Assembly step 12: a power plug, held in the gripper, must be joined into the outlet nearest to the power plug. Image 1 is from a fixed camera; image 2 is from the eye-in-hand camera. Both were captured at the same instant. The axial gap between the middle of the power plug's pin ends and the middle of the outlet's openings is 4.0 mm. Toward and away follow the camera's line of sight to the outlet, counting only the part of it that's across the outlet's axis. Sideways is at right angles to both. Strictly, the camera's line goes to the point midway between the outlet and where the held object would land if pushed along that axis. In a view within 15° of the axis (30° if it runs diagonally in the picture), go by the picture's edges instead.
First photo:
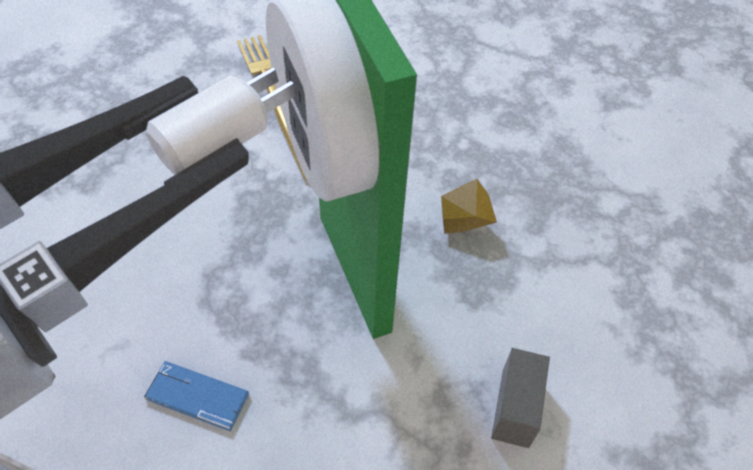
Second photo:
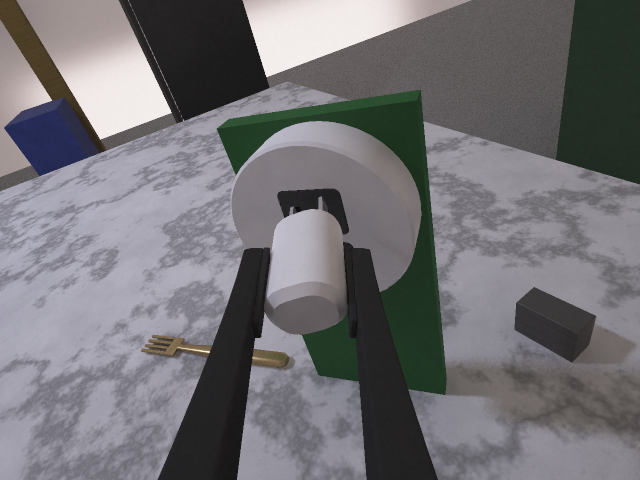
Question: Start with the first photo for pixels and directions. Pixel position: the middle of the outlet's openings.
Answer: (294, 87)
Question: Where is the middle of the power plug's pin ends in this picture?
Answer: (285, 81)
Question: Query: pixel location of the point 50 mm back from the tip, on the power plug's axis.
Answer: (177, 144)
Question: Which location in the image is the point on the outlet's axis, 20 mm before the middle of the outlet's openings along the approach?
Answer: (247, 99)
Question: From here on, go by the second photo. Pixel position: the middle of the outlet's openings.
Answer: (312, 213)
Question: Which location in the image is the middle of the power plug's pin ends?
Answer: (309, 207)
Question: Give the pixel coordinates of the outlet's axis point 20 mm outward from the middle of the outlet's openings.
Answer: (296, 242)
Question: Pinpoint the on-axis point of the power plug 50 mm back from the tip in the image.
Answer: (306, 298)
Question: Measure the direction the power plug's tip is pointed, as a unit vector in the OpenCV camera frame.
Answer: [0.00, -0.64, 0.77]
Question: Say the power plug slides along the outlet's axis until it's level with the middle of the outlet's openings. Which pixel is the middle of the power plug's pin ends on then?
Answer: (312, 202)
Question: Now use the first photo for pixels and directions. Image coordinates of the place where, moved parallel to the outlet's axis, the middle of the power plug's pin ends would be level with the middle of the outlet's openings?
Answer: (295, 78)
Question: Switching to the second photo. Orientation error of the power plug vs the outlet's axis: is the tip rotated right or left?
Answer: Left
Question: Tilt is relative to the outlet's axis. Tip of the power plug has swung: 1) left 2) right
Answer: 1
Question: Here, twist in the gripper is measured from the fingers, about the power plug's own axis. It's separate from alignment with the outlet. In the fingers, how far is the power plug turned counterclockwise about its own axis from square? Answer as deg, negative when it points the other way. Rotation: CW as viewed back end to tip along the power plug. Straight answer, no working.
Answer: 22.9
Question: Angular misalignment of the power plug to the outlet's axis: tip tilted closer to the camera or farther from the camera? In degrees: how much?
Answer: Farther, 9.2 degrees
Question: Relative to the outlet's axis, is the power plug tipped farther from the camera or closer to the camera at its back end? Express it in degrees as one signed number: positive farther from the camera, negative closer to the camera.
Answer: -9.2
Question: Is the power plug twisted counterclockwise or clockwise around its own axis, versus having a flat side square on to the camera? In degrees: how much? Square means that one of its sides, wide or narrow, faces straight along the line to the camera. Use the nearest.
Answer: Counterclockwise, 25.2 degrees
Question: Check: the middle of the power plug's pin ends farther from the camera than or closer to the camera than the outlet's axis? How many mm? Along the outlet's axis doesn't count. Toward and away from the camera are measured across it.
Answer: Closer, 5 mm
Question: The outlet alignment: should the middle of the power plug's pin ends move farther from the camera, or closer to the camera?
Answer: Farther
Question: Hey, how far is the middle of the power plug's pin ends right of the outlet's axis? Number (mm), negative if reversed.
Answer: -3
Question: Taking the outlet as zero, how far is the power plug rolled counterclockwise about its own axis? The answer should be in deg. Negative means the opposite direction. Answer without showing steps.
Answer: 8.2
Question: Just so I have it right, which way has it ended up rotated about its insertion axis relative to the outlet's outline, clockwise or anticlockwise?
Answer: Anticlockwise
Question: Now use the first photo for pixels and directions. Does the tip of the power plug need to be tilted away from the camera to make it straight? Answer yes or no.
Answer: no
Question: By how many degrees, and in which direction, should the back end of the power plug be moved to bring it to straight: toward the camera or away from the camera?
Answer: 10.9°, away from the camera
